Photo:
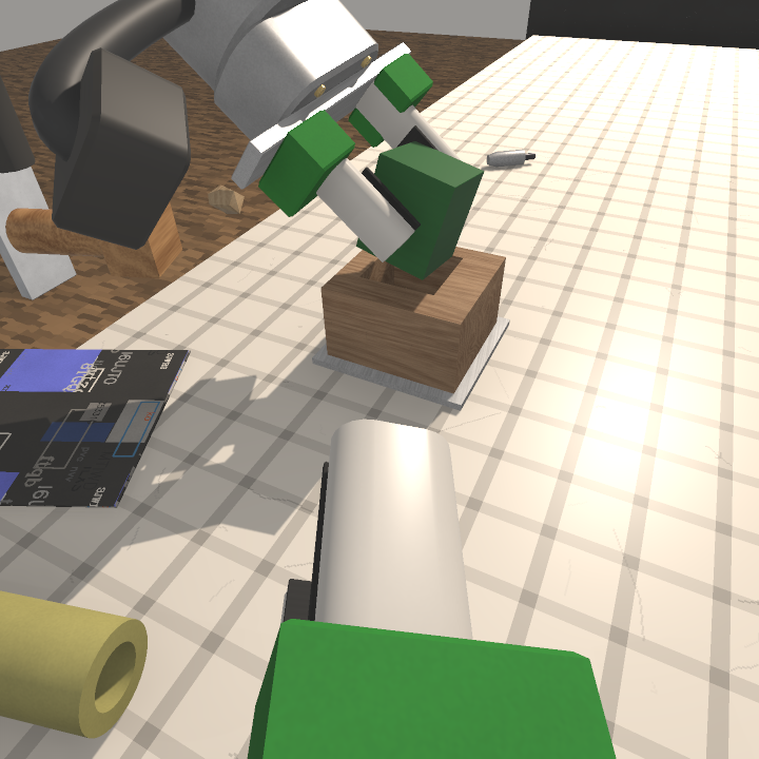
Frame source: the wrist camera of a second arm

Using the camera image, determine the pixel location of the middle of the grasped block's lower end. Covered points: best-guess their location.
(405, 251)

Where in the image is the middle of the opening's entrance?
(412, 267)

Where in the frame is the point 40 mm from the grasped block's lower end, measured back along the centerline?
(433, 165)

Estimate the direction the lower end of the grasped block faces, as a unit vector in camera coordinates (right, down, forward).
[-0.25, 0.74, 0.62]

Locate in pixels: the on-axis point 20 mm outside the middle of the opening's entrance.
(413, 227)

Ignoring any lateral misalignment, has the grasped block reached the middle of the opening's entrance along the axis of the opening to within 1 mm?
No

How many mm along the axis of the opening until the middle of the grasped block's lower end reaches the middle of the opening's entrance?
10.8 mm

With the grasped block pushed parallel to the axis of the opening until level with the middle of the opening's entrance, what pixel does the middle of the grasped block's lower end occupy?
(405, 272)

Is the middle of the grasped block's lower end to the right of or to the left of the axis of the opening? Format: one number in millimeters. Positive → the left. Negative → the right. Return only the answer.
3.3

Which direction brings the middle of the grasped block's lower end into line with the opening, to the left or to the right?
Right

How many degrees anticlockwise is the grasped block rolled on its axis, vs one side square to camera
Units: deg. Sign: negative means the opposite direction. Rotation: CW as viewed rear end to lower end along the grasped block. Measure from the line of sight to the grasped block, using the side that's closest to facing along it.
-19

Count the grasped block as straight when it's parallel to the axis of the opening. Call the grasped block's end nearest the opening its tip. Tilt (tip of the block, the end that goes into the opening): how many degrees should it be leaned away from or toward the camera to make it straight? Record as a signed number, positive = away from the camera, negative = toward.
2°

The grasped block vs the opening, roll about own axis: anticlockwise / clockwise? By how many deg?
Clockwise, 2°

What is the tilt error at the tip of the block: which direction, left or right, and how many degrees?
Left, 16°

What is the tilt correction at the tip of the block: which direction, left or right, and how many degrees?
Right, 16°

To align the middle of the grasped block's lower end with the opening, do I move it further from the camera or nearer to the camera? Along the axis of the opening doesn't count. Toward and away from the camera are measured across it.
Further

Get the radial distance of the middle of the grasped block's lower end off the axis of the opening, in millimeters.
6.2 mm
